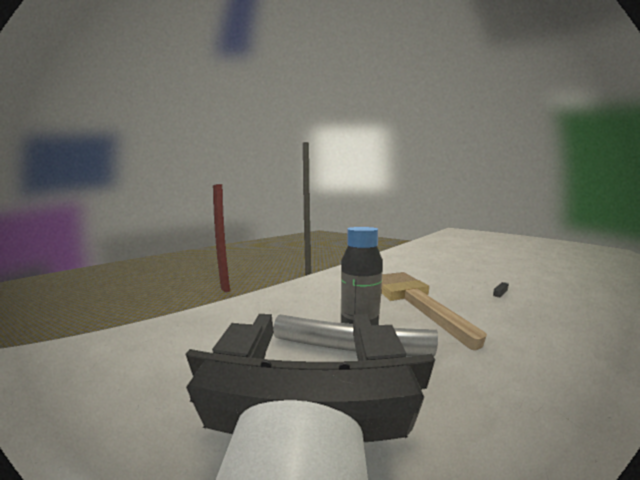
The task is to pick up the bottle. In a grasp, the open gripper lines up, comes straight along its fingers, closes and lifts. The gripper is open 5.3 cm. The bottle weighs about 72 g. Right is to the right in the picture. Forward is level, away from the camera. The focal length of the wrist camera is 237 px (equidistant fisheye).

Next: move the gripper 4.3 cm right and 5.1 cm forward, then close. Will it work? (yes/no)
no

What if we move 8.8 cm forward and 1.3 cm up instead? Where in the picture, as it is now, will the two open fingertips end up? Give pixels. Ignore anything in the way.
(288, 267) and (341, 267)

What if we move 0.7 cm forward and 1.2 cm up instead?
(273, 302) and (352, 303)

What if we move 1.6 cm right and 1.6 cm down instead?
(297, 343) and (374, 342)

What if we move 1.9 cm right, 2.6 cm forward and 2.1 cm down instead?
(304, 329) and (371, 328)
